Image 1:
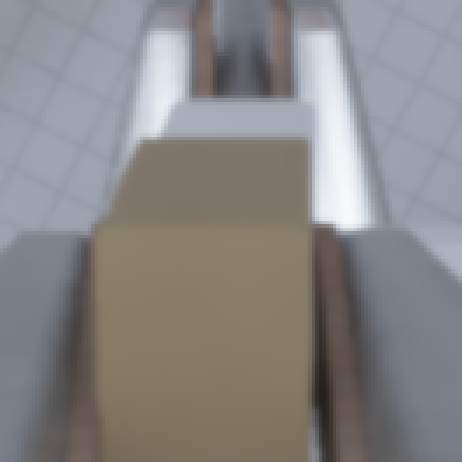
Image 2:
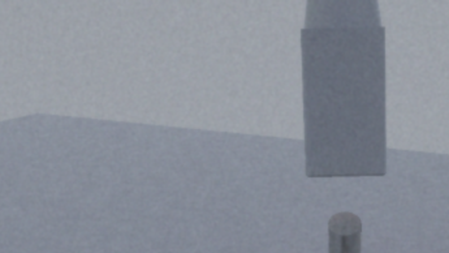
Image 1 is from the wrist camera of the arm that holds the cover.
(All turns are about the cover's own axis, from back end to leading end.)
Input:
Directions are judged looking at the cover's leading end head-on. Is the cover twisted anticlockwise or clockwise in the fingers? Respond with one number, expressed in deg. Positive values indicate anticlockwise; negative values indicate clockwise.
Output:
0
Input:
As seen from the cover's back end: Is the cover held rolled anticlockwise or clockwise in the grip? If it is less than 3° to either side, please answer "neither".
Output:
neither
